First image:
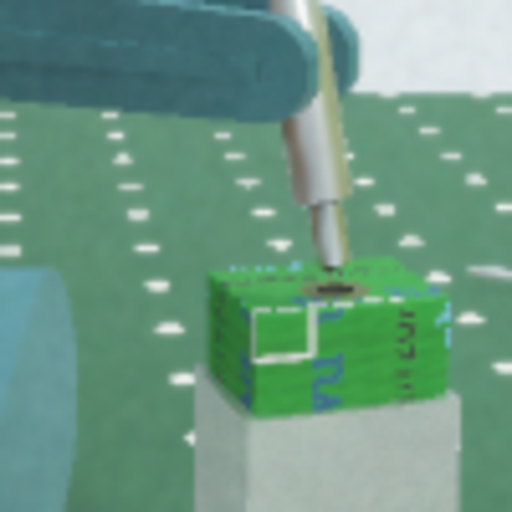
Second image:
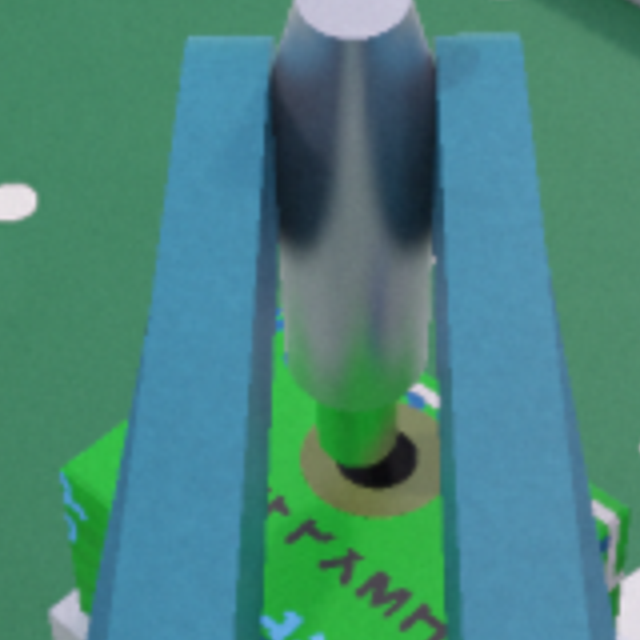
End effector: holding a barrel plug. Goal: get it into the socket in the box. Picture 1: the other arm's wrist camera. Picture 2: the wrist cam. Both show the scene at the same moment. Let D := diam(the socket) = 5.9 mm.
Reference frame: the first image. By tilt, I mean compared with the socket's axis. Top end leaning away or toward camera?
away

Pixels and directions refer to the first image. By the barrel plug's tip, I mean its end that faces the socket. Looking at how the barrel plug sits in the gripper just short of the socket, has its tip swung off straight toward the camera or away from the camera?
Its tip has swung 5° toward the camera.

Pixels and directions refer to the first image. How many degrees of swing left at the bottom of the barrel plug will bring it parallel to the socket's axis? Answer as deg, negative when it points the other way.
+10

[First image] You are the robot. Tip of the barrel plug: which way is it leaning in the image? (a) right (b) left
a

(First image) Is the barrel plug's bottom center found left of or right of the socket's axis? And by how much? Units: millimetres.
Left, 0.2 mm

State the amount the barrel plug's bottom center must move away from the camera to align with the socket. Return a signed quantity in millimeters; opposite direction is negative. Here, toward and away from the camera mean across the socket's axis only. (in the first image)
-1.6
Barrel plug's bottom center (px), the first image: [333, 267]
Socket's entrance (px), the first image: [335, 290]
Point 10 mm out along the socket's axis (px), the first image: [336, 227]
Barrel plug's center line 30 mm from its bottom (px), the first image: [303, 74]
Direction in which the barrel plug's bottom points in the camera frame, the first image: [0.15, 0.97, 0.22]
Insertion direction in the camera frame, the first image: [-0.03, 0.96, 0.29]
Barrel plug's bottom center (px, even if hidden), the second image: [357, 437]
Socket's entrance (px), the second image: [377, 457]
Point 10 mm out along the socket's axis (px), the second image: [376, 357]
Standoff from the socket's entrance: 3.1 mm
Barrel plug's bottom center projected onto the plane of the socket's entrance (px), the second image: [357, 467]
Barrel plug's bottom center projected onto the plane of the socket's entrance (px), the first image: [333, 287]

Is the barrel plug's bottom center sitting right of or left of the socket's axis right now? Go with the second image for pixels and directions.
Left

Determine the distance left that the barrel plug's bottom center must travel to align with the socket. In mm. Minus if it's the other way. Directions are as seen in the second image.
-1.4
